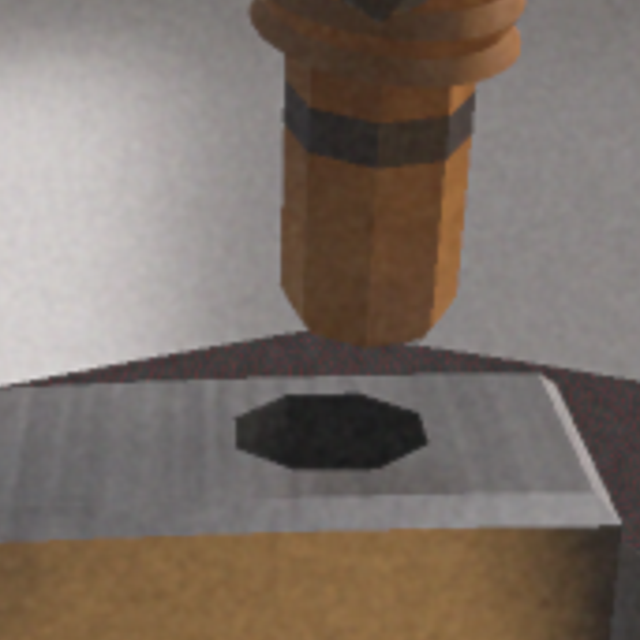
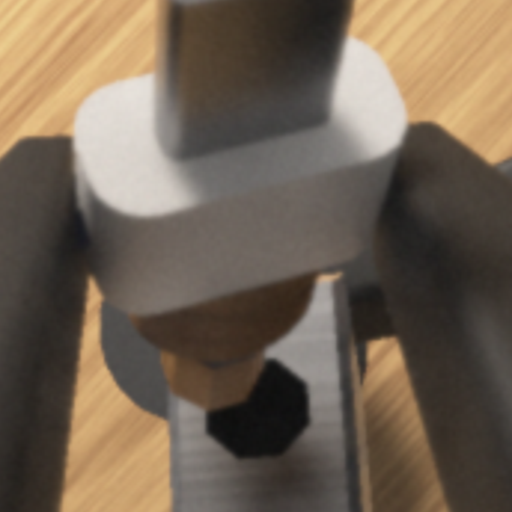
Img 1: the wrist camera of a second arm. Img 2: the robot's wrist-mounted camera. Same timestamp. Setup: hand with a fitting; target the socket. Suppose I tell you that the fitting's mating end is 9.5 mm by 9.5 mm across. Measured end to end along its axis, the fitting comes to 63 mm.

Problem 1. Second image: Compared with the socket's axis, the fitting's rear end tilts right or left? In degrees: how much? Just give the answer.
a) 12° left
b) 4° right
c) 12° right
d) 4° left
c

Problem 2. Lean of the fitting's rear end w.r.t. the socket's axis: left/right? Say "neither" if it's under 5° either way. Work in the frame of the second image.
Right

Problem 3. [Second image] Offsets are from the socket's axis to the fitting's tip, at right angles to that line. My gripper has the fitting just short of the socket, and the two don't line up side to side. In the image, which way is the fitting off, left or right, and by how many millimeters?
Left, 2.9 mm

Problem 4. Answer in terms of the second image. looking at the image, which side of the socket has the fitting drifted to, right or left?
left

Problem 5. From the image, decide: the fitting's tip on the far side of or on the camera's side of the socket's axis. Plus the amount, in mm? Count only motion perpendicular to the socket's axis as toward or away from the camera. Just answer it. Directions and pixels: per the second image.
Far side, 3.5 mm

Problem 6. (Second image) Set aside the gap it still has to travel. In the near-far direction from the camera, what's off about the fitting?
It's too far from the camera.

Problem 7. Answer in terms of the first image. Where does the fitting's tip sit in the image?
(367, 307)

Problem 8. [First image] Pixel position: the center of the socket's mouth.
(330, 430)

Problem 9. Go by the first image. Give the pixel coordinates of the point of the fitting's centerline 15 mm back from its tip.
(380, 74)

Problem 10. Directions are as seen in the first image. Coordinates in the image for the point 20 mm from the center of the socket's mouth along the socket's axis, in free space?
(330, 93)

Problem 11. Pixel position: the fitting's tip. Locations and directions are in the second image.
(210, 368)

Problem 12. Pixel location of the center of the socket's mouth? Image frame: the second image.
(257, 408)

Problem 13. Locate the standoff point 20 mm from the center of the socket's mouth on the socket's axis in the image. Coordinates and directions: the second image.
(230, 335)

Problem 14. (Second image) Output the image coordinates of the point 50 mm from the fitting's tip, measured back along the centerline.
(246, 84)

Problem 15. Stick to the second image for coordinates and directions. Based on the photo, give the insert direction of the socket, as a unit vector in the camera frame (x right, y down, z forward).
[0.17, 0.40, 0.90]

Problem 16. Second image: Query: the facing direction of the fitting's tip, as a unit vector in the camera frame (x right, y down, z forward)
[-0.03, 0.44, 0.90]

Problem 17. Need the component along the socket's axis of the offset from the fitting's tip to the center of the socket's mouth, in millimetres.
6.2 mm

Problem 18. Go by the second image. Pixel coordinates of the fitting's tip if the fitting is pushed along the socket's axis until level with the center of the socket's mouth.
(219, 389)

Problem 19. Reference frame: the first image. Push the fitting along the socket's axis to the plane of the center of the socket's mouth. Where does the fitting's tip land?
(366, 403)

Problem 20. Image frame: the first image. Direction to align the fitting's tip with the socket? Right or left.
Left
